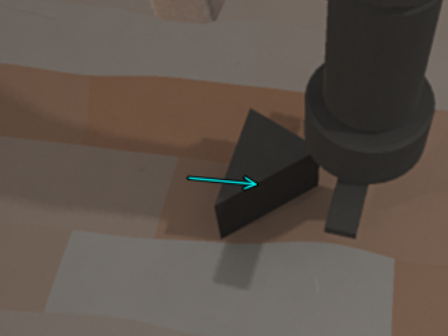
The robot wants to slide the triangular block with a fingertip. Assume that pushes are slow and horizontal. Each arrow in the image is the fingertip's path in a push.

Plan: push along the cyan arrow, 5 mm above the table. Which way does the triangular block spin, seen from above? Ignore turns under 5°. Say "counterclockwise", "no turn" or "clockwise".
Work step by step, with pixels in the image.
The push goes from [188, 178] to [255, 184].
In the image, it goes mostly right.
The center of mass is at [263, 171]. Projected to the push's height, it's at [264, 185].
The push's line passes through the center of mass.
Pushing right, through the center of mass, slides it with almost no turn.
Answer: no turn
